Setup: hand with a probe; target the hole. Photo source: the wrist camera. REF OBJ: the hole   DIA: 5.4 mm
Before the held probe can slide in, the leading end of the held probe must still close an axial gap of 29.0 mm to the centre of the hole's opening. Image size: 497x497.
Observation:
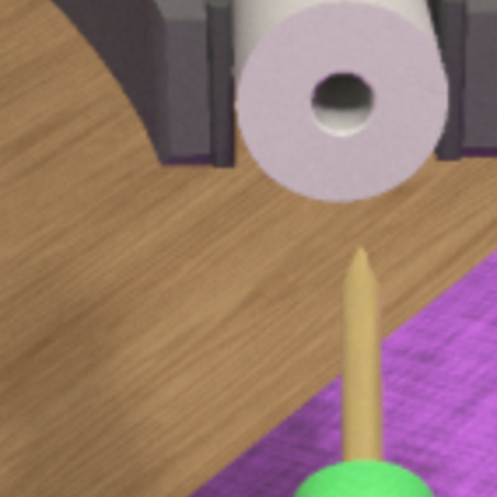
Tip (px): [360, 248]
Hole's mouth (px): [342, 103]
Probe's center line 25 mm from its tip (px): [363, 485]
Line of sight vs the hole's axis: 24 degrees
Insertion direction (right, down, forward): [-0.09, -0.63, 0.77]
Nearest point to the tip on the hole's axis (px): [371, 260]
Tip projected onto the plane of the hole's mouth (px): [332, 92]
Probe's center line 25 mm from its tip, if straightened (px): [389, 416]
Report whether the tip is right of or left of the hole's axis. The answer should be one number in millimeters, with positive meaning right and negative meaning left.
-0.7
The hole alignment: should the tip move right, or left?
Right
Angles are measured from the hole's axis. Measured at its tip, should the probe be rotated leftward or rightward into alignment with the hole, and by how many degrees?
Leftward, 6°
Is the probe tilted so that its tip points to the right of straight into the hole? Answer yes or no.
yes
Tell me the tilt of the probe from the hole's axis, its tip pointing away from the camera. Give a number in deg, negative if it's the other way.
-13
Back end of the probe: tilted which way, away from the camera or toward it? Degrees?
Away from the camera, 13°
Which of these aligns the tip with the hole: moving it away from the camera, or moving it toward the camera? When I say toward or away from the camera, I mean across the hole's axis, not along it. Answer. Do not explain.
Away
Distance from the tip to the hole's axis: 1.4 mm
